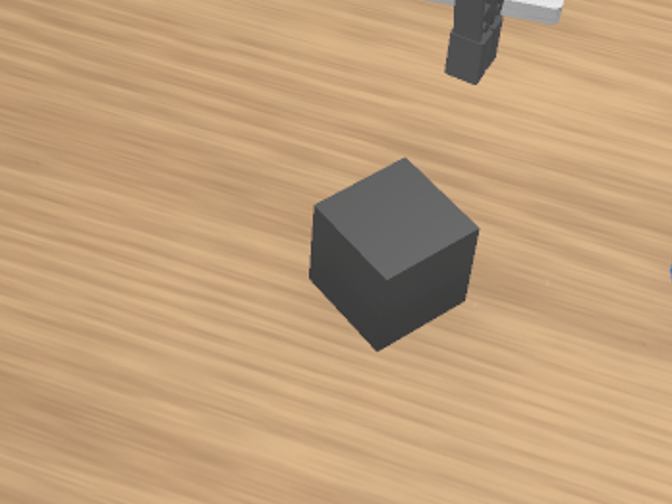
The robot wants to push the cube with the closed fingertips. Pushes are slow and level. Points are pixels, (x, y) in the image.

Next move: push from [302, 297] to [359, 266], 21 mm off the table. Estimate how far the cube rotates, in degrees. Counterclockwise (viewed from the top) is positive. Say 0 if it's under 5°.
0

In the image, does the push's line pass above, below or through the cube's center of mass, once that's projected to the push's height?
Through it

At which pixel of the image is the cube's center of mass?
[391, 254]
